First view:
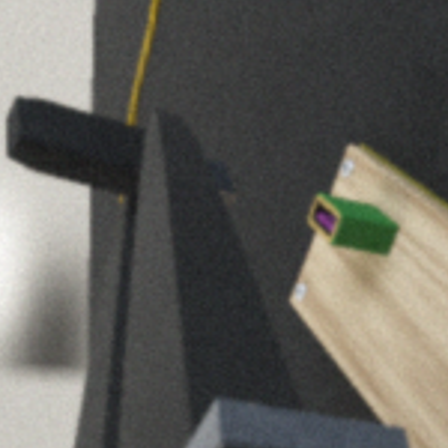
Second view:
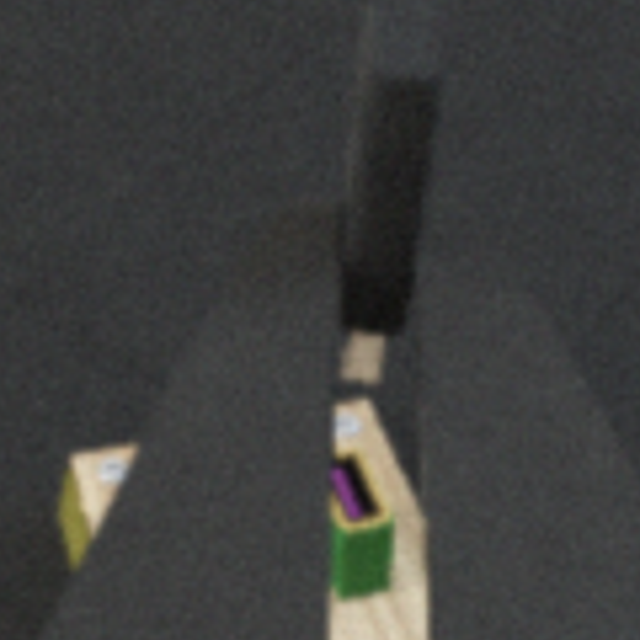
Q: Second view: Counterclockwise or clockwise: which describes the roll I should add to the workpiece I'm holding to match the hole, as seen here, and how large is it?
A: Counterclockwise, 18°.

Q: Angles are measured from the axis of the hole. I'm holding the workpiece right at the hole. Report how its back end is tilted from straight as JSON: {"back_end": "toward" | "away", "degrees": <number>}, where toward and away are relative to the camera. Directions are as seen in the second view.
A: {"back_end": "toward", "degrees": 4}

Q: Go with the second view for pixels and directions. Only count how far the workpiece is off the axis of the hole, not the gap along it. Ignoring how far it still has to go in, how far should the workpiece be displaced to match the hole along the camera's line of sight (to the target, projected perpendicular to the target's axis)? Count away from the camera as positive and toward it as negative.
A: -2.9 mm

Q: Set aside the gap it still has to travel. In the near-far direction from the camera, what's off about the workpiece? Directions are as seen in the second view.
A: It's too far from the camera.

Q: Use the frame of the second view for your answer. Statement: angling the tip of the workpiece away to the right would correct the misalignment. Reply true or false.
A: true

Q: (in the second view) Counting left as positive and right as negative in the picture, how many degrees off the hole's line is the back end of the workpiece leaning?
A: -4°
